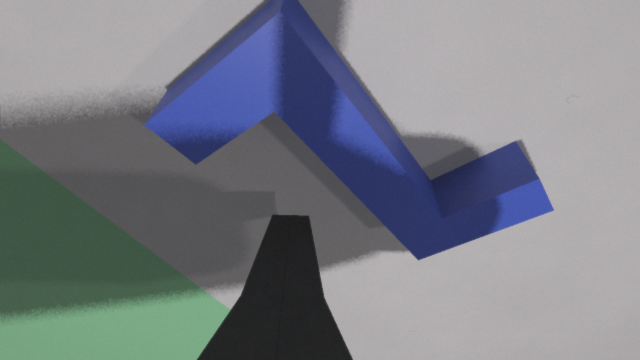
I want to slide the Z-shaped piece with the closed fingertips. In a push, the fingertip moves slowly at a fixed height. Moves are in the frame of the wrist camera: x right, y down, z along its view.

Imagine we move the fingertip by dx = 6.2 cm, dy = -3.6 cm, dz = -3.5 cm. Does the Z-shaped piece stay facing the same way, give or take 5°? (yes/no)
no

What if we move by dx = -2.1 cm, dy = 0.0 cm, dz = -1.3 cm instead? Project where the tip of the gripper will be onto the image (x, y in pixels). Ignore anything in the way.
[228, 230]

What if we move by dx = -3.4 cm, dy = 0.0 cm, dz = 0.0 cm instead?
[201, 225]
